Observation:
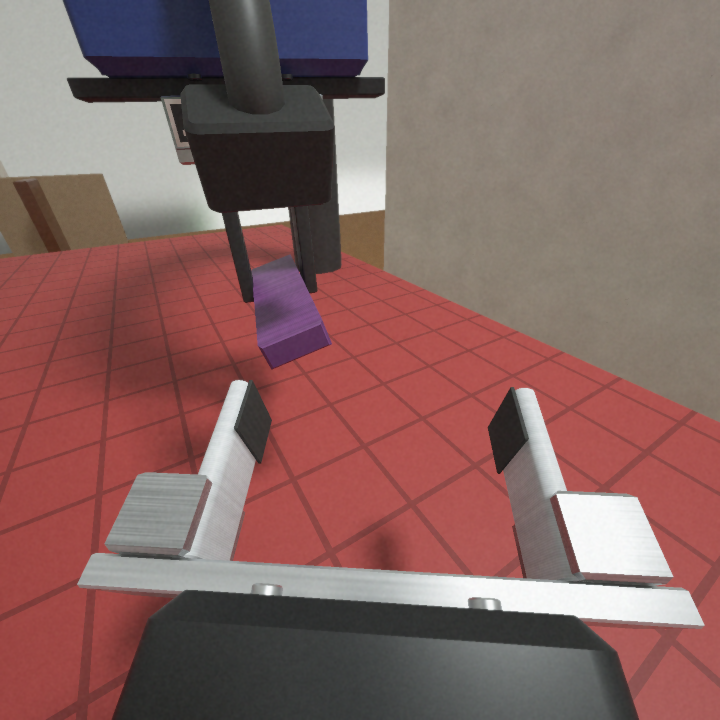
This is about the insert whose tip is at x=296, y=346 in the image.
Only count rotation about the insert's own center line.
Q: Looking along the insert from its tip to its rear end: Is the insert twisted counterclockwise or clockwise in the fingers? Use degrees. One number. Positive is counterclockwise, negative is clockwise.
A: +14

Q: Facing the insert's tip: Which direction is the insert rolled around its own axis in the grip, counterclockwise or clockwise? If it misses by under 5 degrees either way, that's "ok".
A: Counterclockwise

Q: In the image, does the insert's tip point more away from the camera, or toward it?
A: Toward
